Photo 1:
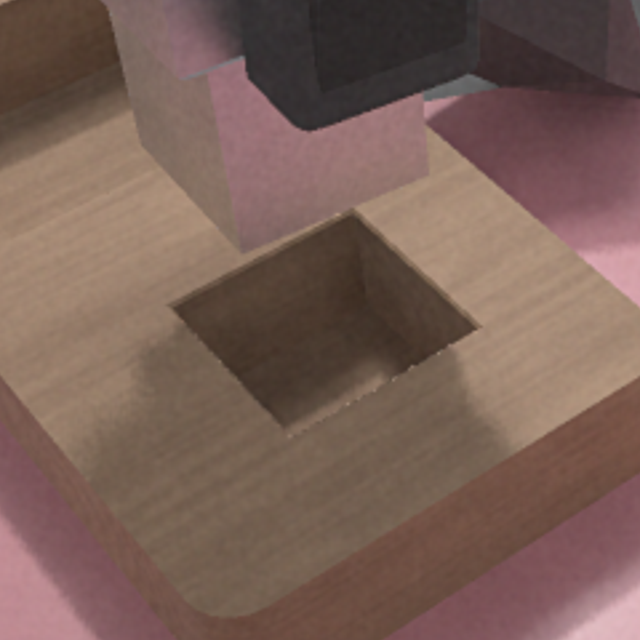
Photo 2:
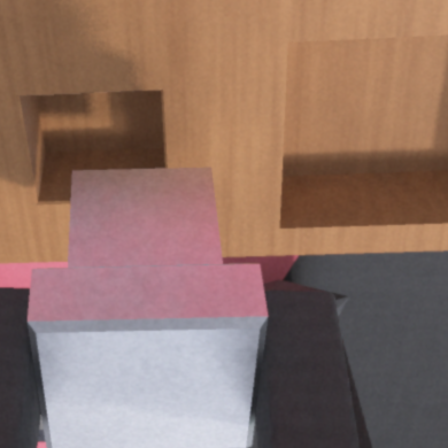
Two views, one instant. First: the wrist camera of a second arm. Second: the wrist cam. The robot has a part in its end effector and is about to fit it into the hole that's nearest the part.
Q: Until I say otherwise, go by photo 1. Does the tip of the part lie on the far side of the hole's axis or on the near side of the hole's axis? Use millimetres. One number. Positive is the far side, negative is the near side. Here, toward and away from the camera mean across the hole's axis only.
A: 8.1

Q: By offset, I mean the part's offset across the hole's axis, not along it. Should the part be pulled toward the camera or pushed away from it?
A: pulled

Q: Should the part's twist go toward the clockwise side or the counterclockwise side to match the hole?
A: counterclockwise

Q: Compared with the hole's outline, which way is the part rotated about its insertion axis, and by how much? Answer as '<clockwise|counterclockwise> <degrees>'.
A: clockwise 2.8

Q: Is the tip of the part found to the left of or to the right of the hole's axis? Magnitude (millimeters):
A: 0.8 mm left

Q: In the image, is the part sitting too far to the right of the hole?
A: No

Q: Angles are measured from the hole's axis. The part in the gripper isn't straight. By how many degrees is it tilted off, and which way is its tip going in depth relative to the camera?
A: 3.2°, tip toward the camera

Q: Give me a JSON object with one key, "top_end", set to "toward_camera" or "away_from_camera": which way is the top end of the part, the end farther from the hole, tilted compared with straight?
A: {"top_end": "away_from_camera"}

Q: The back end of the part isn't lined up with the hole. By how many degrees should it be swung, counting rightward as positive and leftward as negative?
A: -1.9°

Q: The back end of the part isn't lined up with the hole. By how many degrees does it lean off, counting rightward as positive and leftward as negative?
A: +1.9°
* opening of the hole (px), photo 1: [323, 316]
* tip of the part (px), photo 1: [284, 159]
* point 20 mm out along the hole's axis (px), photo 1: [293, 162]
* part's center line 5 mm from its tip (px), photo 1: [277, 116]
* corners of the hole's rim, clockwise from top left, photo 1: [170, 305], [352, 210], [478, 326], [291, 434]
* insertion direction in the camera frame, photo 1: [0.00, 0.60, 0.80]
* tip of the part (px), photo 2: [142, 217]
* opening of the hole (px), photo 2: [96, 150]
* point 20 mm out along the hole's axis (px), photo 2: [88, 234]
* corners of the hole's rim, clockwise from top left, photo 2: [19, 97], [160, 91], [167, 198], [37, 203]
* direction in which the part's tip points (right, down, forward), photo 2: [0.00, -0.67, 0.74]
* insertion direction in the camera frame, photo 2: [0.04, -0.63, 0.78]
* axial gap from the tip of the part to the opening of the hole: 13.8 mm
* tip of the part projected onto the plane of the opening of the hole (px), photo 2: [143, 161]
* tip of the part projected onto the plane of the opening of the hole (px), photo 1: [304, 263]
